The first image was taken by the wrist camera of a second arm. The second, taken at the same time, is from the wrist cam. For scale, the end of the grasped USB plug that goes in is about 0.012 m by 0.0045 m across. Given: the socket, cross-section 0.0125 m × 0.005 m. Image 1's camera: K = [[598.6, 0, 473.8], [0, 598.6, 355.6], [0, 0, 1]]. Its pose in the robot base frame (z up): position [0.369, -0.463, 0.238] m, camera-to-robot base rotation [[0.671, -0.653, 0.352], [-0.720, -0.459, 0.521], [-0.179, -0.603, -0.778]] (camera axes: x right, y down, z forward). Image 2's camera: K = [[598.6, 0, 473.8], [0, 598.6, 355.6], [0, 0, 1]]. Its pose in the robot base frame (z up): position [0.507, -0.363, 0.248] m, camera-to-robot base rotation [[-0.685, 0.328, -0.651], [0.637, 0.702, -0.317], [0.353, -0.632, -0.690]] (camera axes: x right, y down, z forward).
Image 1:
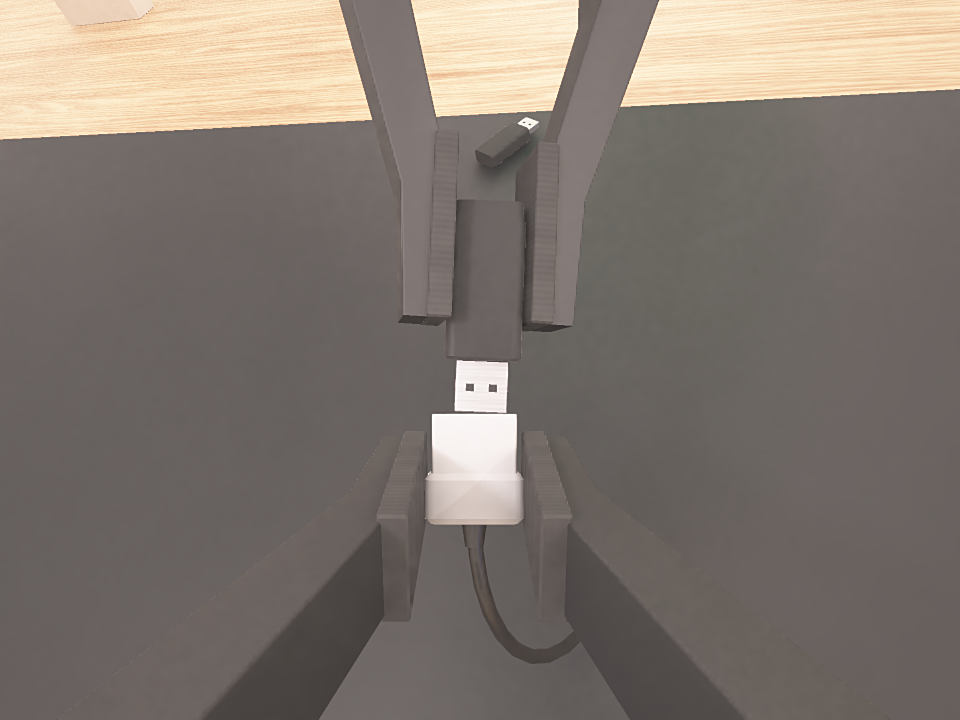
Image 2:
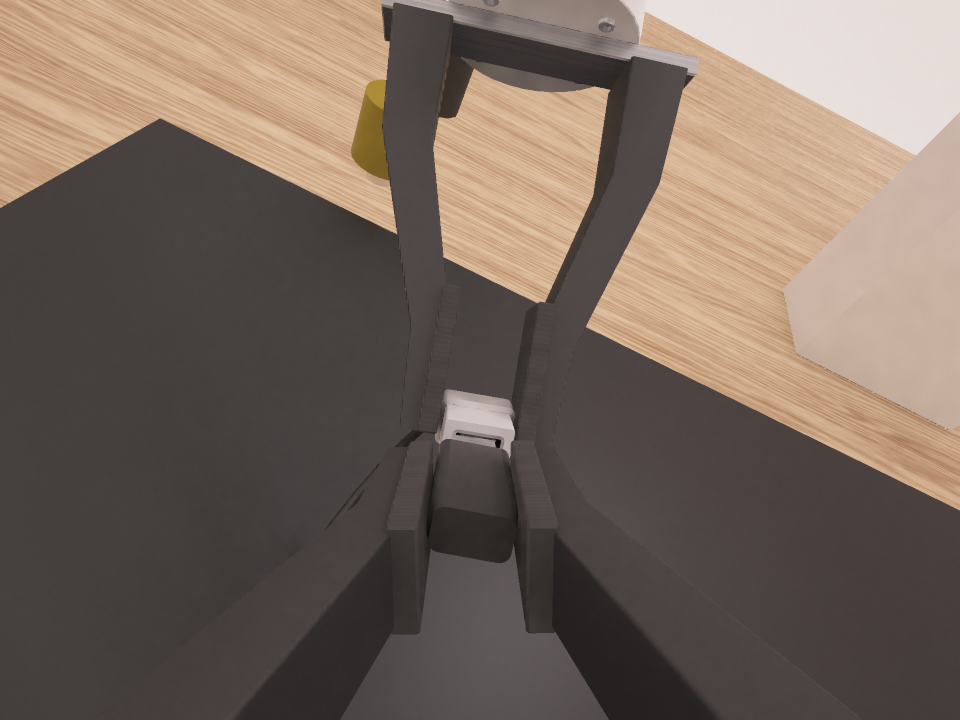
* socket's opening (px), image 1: [474, 414]
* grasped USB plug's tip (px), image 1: [480, 412]
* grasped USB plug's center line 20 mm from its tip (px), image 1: [483, 327]
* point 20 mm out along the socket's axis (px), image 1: [474, 328]
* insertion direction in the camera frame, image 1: [0.00, 1.00, -0.08]
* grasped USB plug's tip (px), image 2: [471, 445]
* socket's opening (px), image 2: [477, 444]
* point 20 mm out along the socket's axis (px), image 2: [481, 476]
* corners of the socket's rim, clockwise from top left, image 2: [456, 432], [501, 439], [497, 456], [452, 449]
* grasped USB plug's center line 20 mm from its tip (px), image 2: [472, 475]
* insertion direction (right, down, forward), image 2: [-0.04, -0.23, 0.97]
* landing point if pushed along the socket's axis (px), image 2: [471, 444]
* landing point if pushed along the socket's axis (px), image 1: [480, 414]

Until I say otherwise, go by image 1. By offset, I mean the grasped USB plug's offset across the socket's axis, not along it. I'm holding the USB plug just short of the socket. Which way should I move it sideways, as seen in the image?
Left.

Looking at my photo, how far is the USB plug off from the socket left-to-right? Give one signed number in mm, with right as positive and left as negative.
+1 mm

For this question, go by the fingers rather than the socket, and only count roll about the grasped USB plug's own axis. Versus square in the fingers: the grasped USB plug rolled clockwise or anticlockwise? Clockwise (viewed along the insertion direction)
clockwise

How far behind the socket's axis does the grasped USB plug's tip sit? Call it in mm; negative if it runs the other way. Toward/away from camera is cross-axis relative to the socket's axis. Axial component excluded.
0

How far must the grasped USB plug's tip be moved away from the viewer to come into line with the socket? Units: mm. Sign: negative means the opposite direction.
0

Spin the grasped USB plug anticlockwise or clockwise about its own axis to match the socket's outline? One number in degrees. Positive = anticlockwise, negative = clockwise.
1

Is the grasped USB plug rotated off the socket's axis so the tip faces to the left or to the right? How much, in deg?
2 degrees left

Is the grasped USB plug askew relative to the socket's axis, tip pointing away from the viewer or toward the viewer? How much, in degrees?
1 degree away
